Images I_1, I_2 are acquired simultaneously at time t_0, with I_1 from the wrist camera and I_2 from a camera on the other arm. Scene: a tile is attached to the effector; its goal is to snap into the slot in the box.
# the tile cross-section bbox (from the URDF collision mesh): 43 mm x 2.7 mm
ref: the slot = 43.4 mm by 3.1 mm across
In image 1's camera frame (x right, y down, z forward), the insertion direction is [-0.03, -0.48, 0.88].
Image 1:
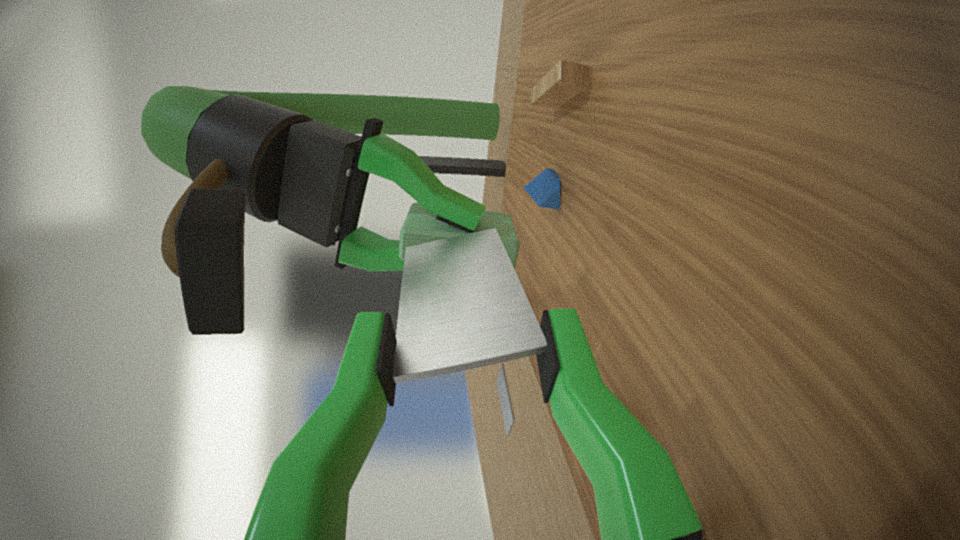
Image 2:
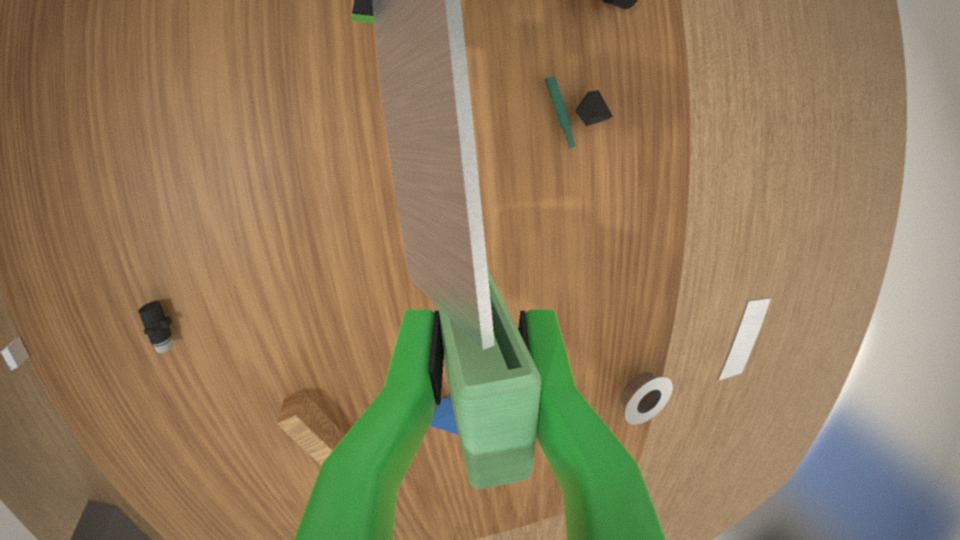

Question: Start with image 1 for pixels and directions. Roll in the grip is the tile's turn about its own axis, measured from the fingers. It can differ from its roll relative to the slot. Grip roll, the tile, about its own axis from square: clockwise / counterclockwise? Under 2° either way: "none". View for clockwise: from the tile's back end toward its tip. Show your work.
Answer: Across its tip, its midline runs from (406, 249) to (495, 230)
Square in the fingers, that would run from (405, 242) to (496, 237)
So it's rolled about 10° counterclockwise
Answer: Counterclockwise

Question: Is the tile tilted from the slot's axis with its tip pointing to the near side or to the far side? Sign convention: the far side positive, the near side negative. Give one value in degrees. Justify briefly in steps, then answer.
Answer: If it were straight, the tile would be seen about 24° from end-on
It's seen about 23° from end-on
Its back end leans 24 - 23 = 1° to the near side, so its tip points to the far side
Answer: 1

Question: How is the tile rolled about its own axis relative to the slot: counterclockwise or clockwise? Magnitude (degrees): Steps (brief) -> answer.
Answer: Across its tip, its midline runs from (406, 249) to (495, 230)
Matched to the slot, that would run from (405, 236) to (495, 243)
So it's rolled about 18° counterclockwise
Answer: Counterclockwise, 18°

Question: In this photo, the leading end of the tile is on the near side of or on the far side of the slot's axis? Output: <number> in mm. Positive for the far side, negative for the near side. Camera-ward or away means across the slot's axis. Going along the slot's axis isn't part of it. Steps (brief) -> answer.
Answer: Image 1: tip at (451, 239), slot at (450, 258)
Image 2: tip at (444, 307), slot at (491, 312)
Let g be the gap along the axis, d the offset away from image 1's camera, and s the offset to the right in image 1
s ≈ -0.6 mm
In image 1 it looks -8.7 mm out along the axis: 0.45 g + 0.89 d = -8.7
In image 2 it looks 1.7 mm out along the axis: 0.82 g + 0.14 d + 0.55 s = 1.7
Solving: g = 4.5 mm, d = -12.1 mm
Answer: -12.1

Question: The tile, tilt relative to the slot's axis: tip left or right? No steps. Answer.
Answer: Left

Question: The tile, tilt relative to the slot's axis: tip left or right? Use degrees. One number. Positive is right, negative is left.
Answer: -5
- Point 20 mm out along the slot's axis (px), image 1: (449, 278)
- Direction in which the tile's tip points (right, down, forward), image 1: [-0.13, -0.46, 0.88]
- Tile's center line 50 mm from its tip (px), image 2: (414, 93)
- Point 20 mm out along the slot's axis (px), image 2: (488, 241)
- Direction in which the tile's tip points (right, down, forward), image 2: [0.10, 0.91, 0.39]
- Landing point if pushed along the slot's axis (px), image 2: (446, 322)
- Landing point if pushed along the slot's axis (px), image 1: (451, 236)

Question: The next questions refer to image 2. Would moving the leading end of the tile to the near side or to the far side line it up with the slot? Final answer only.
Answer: Far side

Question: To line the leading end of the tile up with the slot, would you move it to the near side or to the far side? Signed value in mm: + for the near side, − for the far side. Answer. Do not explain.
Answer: -2.6
